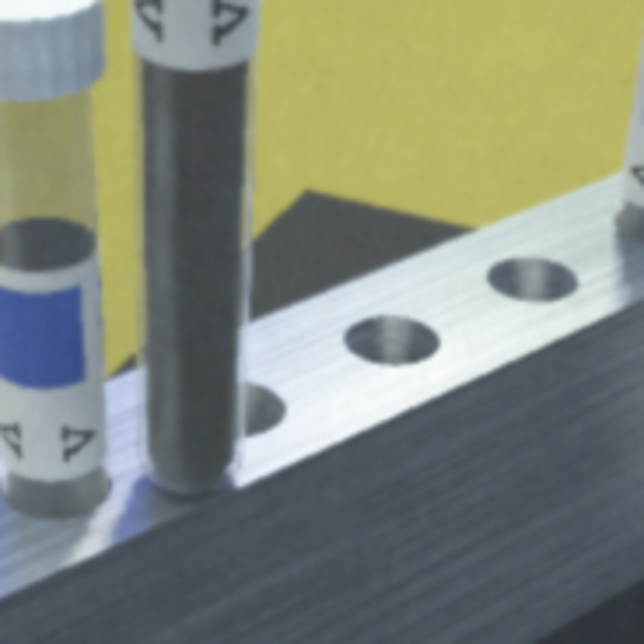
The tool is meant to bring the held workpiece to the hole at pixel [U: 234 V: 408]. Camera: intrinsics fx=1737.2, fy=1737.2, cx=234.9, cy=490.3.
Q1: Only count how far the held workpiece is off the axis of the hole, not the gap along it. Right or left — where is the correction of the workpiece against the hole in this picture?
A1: Right
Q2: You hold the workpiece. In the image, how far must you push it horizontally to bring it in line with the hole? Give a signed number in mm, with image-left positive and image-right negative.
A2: -4.9 mm
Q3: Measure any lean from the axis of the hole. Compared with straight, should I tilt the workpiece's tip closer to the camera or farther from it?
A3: Closer to the camera.
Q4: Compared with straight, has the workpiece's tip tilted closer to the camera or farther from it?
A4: Farther from the camera.
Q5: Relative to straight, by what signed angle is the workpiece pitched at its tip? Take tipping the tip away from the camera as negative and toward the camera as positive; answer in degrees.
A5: -3.4°
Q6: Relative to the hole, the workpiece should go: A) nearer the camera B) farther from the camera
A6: B
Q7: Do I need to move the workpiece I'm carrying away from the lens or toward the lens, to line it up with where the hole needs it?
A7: I need to move it away from the lens.
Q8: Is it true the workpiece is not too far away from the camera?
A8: Yes
